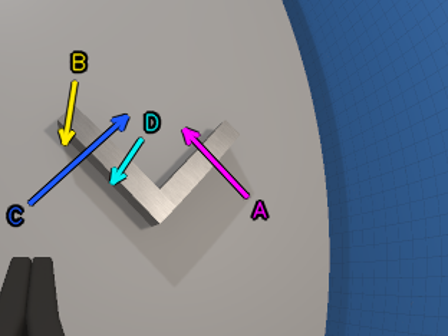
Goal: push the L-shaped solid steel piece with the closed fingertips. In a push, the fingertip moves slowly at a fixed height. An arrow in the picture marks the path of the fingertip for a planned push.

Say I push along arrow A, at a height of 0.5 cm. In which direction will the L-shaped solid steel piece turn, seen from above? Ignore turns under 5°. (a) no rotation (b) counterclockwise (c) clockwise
b
